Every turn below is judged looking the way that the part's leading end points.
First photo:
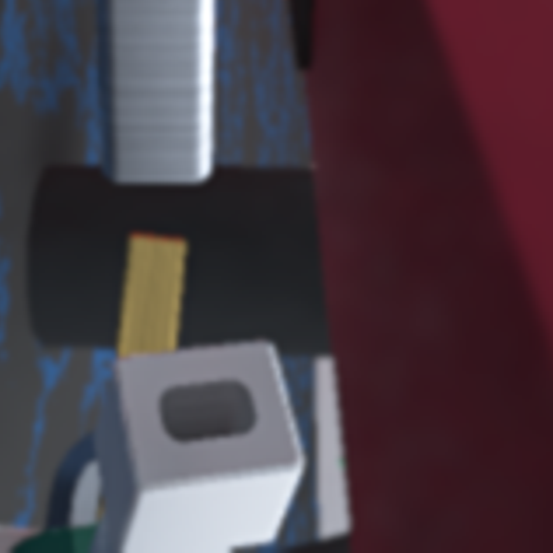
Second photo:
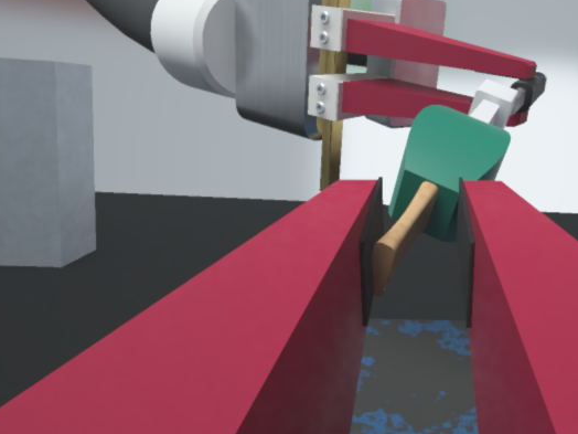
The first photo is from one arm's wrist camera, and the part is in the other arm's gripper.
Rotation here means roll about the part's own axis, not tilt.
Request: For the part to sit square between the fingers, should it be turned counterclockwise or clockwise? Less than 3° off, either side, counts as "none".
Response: counterclockwise
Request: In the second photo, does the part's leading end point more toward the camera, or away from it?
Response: away
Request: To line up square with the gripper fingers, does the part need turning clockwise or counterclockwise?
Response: counterclockwise
